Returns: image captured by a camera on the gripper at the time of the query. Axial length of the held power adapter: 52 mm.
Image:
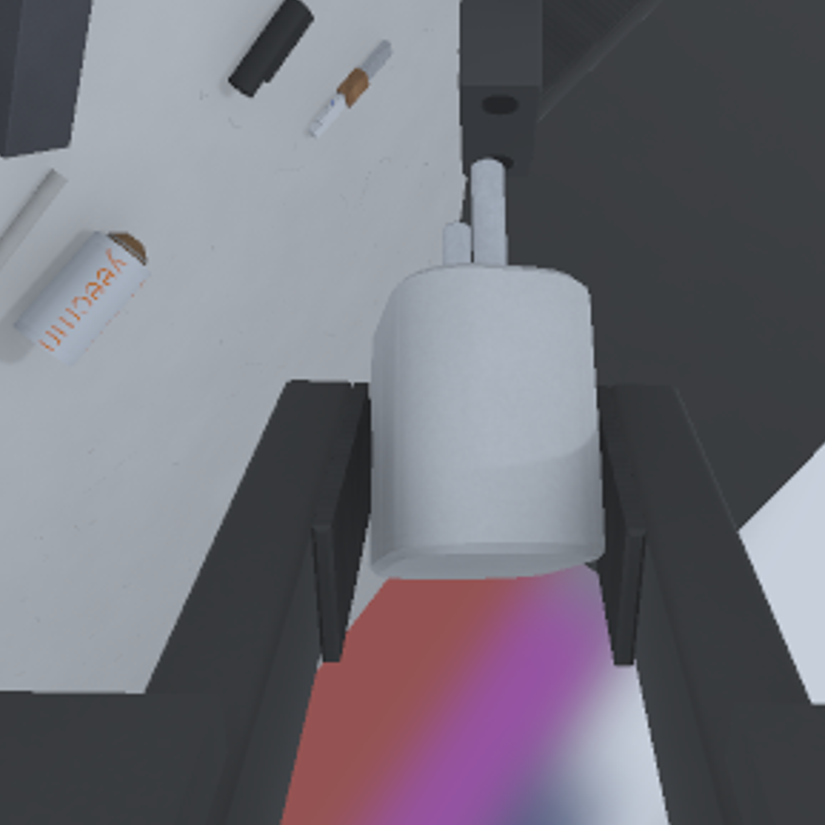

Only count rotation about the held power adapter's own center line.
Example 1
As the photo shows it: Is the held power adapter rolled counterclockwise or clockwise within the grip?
Clockwise
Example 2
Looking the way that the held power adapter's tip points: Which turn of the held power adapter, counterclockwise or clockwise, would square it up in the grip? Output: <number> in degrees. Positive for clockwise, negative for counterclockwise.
-14
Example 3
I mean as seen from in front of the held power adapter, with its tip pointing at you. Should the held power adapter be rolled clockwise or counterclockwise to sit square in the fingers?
Clockwise
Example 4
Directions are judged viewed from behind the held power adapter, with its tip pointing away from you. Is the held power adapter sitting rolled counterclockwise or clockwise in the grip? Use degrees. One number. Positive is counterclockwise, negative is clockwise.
-14
